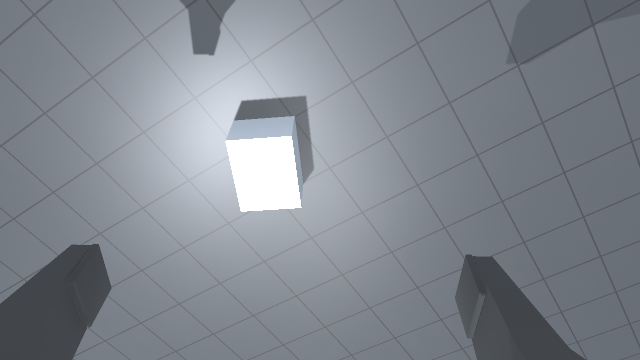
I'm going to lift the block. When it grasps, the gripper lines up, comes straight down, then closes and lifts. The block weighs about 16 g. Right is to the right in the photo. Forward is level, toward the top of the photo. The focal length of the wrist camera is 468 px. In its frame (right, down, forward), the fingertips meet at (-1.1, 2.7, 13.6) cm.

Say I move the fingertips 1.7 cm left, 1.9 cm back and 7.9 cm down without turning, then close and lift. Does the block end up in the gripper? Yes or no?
Yes

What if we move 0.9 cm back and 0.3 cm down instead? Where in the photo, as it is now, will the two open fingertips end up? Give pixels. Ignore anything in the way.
(116, 280) and (452, 290)

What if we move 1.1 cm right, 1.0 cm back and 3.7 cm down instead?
(183, 216) and (462, 225)

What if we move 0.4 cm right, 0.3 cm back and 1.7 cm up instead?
(97, 320) and (488, 331)
